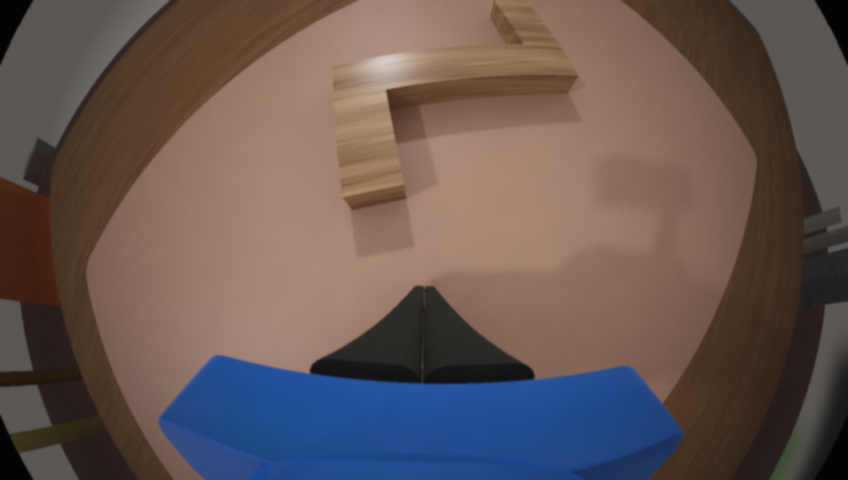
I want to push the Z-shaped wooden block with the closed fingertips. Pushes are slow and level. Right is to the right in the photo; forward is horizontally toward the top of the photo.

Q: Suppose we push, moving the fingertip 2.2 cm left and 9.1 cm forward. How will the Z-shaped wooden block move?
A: It slides, and turns clockwise by about 15° (seen from above).
